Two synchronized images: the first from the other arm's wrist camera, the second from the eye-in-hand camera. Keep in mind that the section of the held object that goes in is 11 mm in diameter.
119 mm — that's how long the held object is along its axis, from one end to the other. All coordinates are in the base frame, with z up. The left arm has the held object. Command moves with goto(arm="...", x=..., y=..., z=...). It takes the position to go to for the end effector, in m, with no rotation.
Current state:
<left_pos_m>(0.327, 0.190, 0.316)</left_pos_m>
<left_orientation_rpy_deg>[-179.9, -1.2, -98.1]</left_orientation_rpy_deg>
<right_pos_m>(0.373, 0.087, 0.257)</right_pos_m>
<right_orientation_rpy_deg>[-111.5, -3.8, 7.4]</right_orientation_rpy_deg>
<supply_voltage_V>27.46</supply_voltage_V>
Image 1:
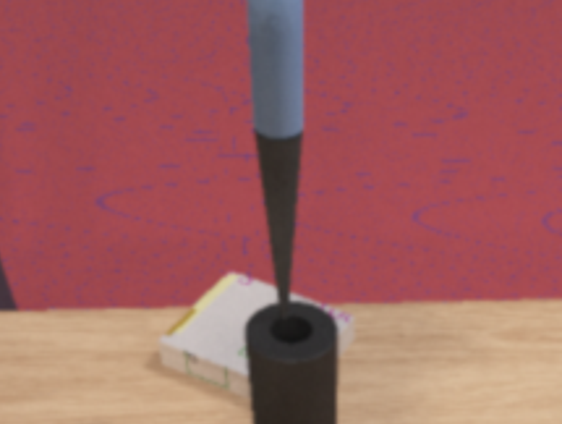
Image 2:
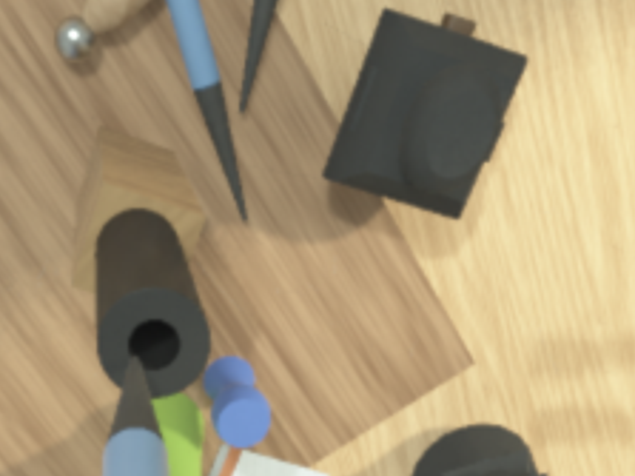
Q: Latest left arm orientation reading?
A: [-179.9, -1.2, -98.1]
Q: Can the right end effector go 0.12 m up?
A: goto(arm="right", x=0.373, y=0.087, z=0.377)
